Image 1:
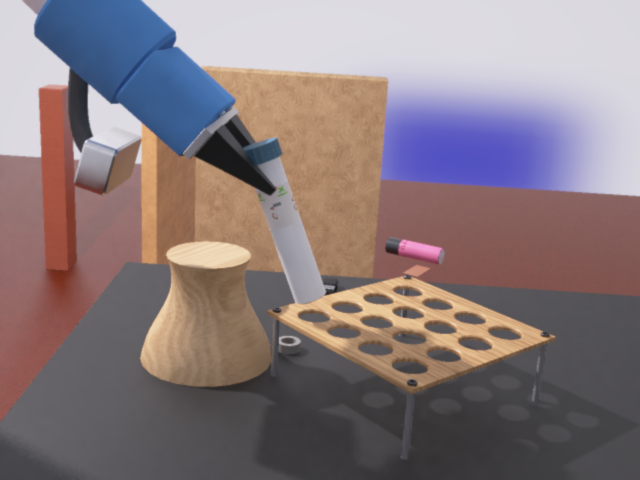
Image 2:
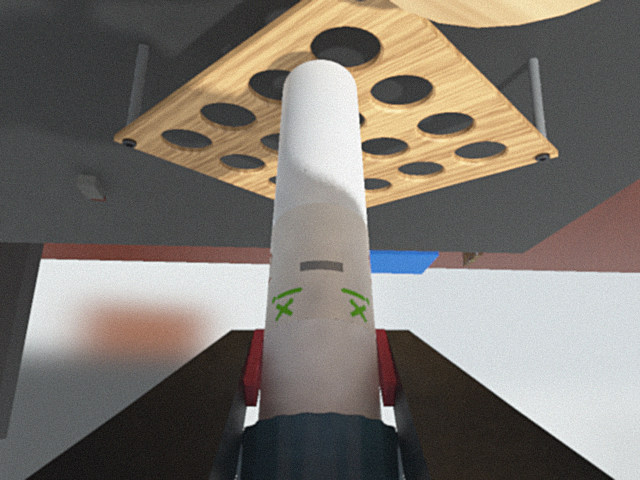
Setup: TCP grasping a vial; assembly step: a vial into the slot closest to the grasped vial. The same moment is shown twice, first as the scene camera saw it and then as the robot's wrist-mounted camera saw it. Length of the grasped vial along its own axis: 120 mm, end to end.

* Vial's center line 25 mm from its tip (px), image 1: (300, 267)
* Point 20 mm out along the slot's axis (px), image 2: (344, 104)
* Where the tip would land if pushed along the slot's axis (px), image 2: (321, 46)
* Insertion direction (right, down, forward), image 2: [0.03, -0.96, 0.27]
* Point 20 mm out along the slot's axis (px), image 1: (316, 290)
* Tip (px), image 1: (310, 298)

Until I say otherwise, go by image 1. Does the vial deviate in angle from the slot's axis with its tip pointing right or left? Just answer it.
Right

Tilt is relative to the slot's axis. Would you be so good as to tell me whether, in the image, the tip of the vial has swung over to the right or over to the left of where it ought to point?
It has swung 22° over to the right.
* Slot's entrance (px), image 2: (345, 53)

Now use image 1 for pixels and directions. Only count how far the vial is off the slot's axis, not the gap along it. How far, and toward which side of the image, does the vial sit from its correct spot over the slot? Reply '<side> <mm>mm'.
left 3.5mm

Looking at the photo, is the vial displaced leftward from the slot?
Yes
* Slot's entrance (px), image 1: (314, 315)
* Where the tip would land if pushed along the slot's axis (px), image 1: (309, 319)
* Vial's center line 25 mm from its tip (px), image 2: (320, 142)
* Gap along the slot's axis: 1.72 cm

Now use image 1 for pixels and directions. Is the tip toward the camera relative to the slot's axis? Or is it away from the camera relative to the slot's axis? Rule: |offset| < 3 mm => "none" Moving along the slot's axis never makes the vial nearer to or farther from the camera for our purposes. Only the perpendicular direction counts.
Toward
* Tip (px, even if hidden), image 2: (320, 91)

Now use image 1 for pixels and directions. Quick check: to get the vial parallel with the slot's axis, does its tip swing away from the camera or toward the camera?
Away
